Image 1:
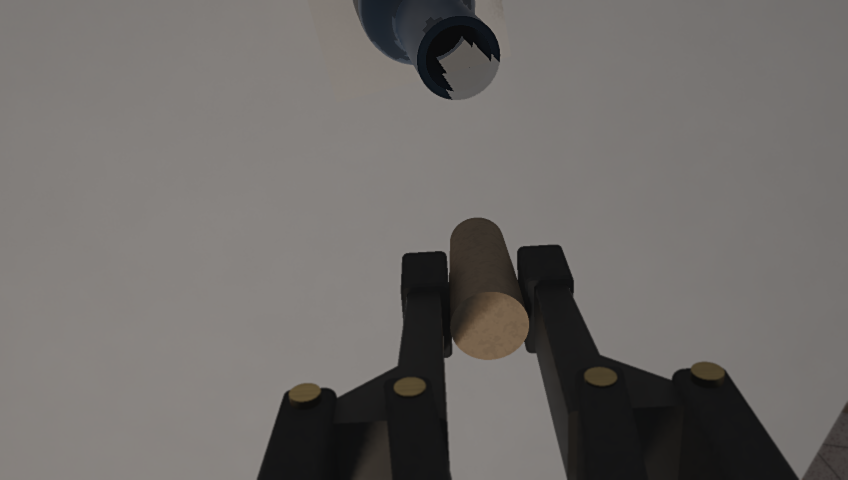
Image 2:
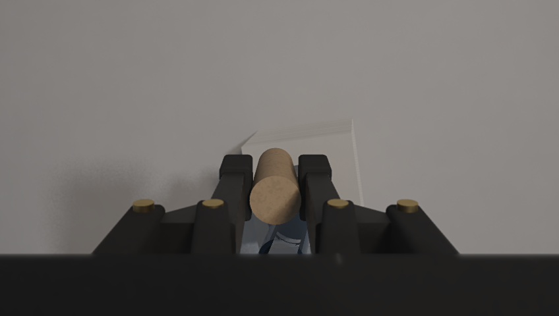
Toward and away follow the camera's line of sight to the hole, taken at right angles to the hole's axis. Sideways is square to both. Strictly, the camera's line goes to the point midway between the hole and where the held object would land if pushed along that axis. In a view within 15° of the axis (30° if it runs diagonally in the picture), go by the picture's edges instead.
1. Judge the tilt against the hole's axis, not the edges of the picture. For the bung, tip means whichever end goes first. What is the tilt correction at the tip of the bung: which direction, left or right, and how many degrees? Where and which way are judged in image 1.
Left, 7°
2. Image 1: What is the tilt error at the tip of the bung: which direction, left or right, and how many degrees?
Right, 7°
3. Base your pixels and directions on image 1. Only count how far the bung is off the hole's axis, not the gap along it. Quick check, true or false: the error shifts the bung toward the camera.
False
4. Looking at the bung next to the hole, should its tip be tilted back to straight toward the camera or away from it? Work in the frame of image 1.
Its tip should be tilted back toward the camera.
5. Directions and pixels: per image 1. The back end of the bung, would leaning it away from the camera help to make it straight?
Yes
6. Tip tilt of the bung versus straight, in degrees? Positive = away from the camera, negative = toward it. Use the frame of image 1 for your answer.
+6°
